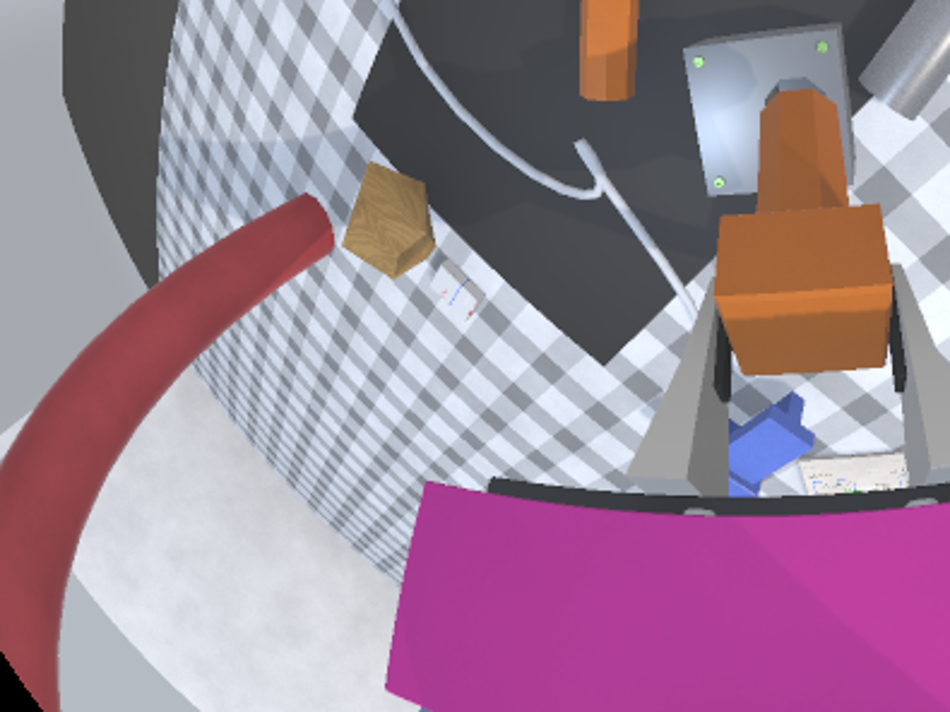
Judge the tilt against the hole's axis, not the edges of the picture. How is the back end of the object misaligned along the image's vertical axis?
Tilted down
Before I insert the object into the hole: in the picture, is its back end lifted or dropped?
Dropped
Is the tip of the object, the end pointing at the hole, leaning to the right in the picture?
No
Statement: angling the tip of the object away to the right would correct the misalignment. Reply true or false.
true
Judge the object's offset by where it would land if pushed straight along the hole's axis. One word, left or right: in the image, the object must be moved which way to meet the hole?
left
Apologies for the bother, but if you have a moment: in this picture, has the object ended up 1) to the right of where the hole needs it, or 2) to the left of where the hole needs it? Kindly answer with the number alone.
1
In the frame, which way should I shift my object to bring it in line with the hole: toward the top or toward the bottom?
bottom
